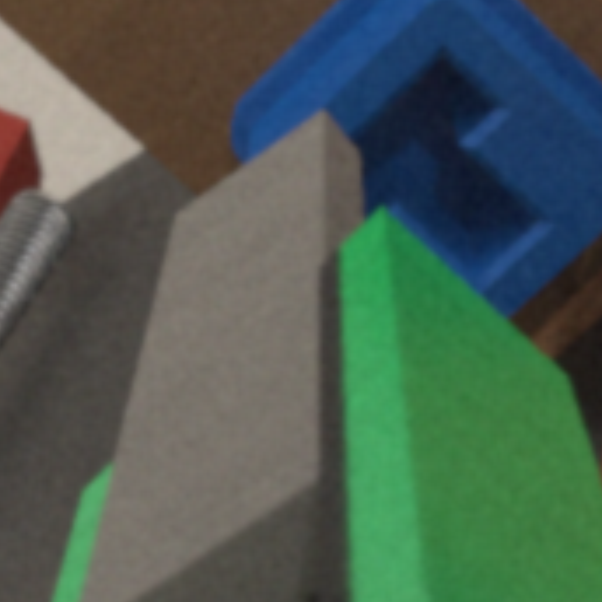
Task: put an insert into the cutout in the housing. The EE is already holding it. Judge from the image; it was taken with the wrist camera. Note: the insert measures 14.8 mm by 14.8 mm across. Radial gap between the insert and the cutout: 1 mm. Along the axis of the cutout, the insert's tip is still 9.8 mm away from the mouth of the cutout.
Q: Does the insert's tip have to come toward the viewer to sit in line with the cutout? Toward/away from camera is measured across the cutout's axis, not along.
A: No
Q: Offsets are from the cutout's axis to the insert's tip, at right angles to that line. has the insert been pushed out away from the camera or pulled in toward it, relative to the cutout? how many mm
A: pulled in toward the camera, 1.4 mm
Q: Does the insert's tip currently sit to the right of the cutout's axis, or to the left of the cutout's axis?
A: Left
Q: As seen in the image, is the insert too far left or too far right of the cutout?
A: Too far left
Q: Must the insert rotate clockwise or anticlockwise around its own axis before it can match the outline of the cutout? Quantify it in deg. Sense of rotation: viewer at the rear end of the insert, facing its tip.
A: 9° anticlockwise
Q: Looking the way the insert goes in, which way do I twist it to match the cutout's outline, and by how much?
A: Counterclockwise, 9°
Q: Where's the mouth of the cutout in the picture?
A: (442, 190)
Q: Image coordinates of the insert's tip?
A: (305, 231)
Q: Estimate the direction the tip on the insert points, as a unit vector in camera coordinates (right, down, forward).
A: [0.01, -0.28, 0.96]
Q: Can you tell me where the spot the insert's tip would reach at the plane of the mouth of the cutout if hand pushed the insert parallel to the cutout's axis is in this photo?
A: (306, 187)
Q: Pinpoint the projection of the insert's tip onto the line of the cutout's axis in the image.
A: (451, 234)
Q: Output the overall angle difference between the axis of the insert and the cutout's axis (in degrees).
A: 0
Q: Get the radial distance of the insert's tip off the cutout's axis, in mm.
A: 11.7
